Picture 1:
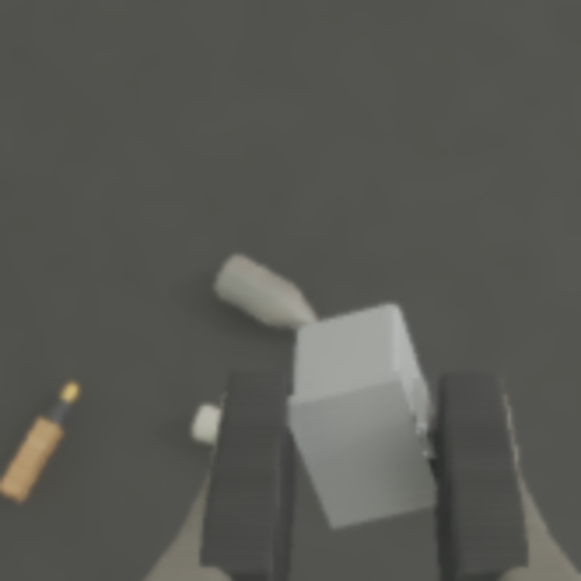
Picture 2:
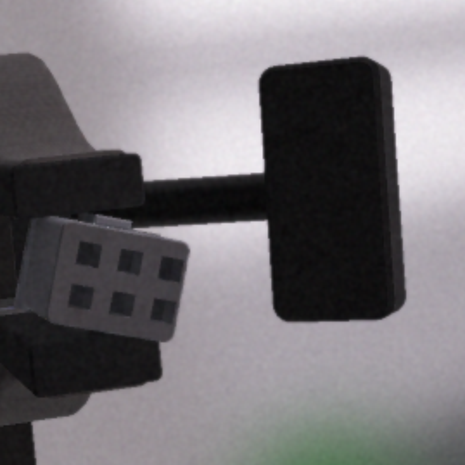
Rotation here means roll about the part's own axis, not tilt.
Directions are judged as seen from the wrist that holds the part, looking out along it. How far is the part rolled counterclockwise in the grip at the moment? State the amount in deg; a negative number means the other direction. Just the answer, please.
17
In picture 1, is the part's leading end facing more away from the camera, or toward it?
Away
